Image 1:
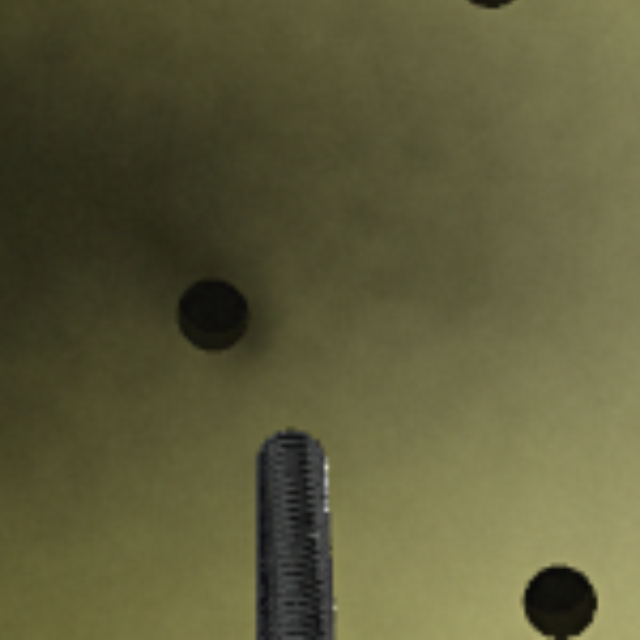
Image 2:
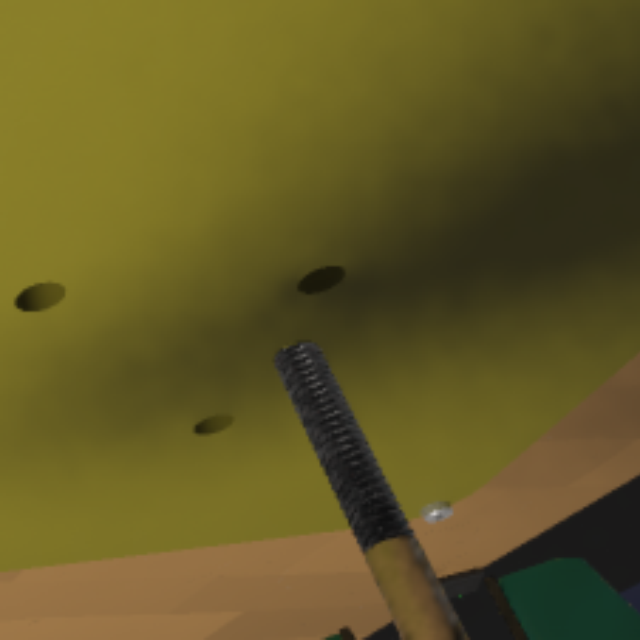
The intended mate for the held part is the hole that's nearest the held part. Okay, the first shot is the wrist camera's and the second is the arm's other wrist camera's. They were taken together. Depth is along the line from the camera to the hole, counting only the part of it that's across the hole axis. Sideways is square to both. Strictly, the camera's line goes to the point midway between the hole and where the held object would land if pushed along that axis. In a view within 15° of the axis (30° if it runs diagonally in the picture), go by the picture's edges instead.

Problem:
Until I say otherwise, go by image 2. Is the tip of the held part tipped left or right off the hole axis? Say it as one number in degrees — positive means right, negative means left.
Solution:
0.4
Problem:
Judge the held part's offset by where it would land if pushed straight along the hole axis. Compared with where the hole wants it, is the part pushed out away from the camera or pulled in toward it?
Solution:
Pulled in
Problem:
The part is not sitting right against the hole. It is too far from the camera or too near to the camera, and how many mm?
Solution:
Too near to the camera, by 6 mm.
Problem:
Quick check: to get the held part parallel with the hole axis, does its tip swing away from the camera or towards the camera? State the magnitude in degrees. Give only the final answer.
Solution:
7.4° towards
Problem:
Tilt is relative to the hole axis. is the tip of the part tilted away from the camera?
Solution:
yes
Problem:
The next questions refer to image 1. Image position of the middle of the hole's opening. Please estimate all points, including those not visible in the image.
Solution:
(212,315)
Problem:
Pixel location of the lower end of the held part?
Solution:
(291,459)
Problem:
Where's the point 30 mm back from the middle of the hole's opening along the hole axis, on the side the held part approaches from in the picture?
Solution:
(195,557)
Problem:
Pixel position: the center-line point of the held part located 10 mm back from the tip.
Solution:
(294,565)
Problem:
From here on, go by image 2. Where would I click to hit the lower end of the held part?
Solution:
(296,354)
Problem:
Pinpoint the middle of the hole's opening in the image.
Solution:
(321,280)
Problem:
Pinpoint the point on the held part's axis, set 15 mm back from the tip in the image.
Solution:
(366,498)
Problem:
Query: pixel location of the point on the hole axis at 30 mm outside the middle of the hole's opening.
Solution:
(482,572)
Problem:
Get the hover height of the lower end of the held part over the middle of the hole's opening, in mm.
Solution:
9
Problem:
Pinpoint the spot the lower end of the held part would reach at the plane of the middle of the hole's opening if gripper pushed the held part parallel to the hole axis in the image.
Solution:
(258,279)
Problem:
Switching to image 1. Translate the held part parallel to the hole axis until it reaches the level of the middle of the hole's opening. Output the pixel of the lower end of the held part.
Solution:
(290,395)
